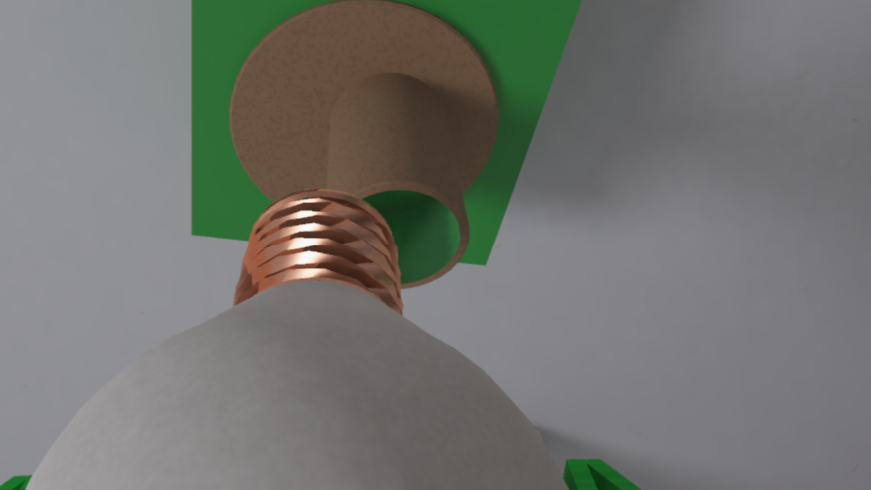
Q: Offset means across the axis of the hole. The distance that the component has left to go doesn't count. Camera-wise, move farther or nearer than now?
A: Farther
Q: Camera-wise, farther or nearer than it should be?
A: Nearer
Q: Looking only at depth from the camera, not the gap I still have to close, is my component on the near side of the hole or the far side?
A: It's on the near side.
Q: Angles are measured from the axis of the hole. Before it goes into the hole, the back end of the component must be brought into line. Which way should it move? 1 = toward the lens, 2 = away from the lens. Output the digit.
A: 2
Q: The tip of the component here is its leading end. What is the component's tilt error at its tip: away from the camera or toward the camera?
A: The tip is off by 7° away from the camera.
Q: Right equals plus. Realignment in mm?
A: 14 mm
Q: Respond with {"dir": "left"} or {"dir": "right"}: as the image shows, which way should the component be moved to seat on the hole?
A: {"dir": "right"}
